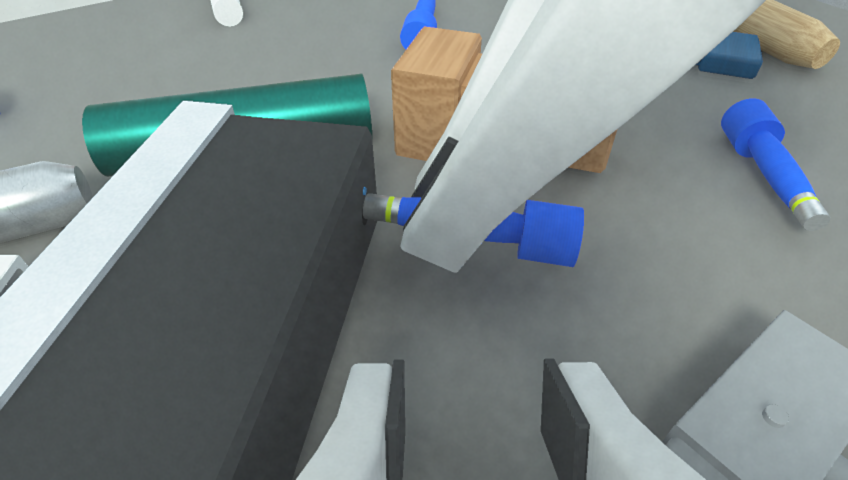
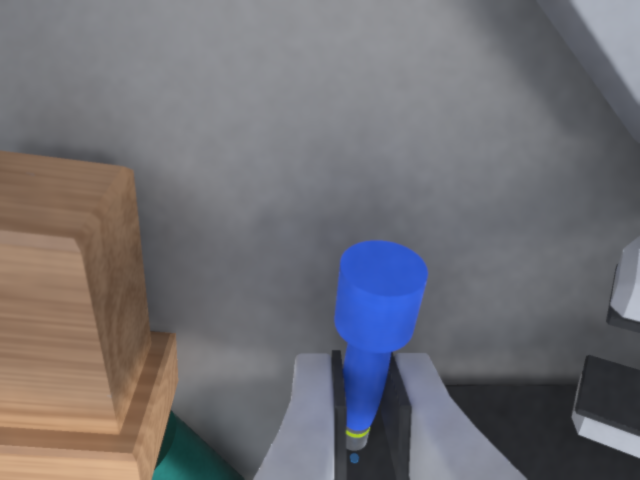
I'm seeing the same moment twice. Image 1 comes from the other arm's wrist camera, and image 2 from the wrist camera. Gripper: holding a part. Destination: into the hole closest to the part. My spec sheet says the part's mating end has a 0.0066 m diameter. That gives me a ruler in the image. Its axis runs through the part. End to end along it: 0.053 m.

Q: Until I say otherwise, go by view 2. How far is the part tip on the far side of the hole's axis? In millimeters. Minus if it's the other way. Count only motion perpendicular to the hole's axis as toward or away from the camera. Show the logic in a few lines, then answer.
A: View 2: tip at (353, 437), hole at (352, 431)
View 1: tip at (366, 205), hole at (365, 210)
Let g be the gap along the axis, d the offset away from view 2's camera, and s the offset to the right in view 2
s ≈ 0.4 mm
In view 2 it looks -1.3 mm out along the axis: 0.5 g + 0.87 d = -1.3
In view 1 it looks 0.0 mm out along the axis: 0.97 g + 0.12 d - 0.19 s = 0.0
Solving: g = 0.3 mm, d = -1.7 mm
So: -1.7
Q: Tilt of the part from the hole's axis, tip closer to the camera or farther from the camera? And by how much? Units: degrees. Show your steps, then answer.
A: Tip at (353, 437)
50 mm back along its center line: (381, 278)
If it were straight, that would be at (370, 281)
The difference has a component of 4.5 px farther from the camera
At about 3.94 px/mm, that's 4.5 / 3.94 = 1.1 mm
Its rear end leans asin(1.1 / 50) = 1° that way, so its tip points closer to the camera
So: Closer, 1 deg
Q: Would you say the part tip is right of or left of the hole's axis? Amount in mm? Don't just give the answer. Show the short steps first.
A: Tip at (353, 437), hole at (352, 431)
Gap along the axis ≈ 0.3 mm
Pushed straight in, it lands at (353, 438)
Its miss has a component of 1.5 px right
Scale that way ≈ 4.23 px/mm
Offset = 1.5 / 4.23 = 0.4 mm
So: Right, 0.4 mm
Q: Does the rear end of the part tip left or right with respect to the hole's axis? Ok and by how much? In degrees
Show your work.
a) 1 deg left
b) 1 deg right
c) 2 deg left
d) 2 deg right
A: Tip at (353, 437)
50 mm back along its center line: (381, 278)
If it were straight, that would be at (370, 281)
The difference has a component of 10.5 px right
At about 5.94 px/mm, that's 10.5 / 5.94 = 1.8 mm
Its rear end leans asin(1.8 / 50) = 2° that way, so its tip points left
So: d
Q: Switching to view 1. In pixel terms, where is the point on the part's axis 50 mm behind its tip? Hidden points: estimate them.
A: (565, 235)
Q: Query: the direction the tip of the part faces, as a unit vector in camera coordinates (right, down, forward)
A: [-0.98, -0.15, 0.13]
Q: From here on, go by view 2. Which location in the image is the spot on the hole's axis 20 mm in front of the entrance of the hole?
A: (357, 381)
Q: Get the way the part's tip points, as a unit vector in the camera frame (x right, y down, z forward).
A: [-0.05, 0.80, 0.60]
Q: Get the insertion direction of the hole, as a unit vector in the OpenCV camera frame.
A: [-0.01, 0.79, 0.61]
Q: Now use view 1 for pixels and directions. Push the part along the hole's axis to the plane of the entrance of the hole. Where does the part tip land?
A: (365, 205)
